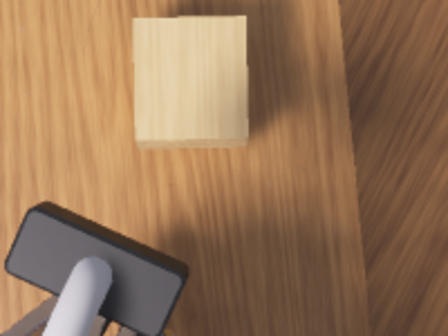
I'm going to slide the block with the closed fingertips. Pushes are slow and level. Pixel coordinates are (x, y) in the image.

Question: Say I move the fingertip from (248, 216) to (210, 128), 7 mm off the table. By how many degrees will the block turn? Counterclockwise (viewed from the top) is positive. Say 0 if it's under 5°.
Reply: 0
